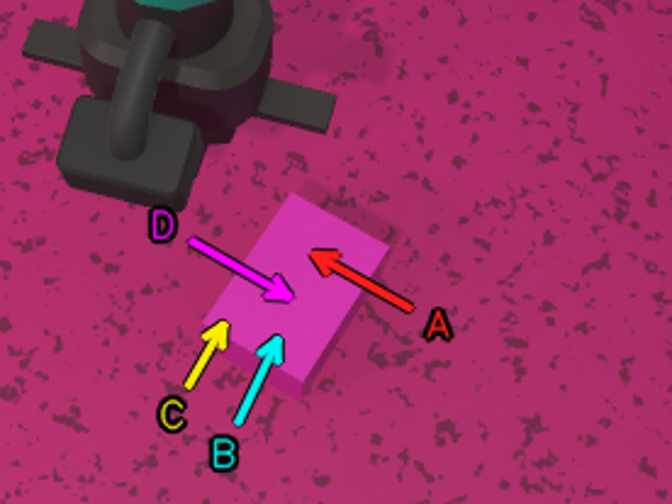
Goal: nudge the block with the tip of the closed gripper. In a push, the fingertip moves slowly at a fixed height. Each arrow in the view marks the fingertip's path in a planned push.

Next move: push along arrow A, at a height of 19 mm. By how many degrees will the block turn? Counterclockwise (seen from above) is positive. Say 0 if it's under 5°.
38

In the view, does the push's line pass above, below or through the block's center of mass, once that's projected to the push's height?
Above it

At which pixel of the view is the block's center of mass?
(295, 295)

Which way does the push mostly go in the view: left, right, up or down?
left
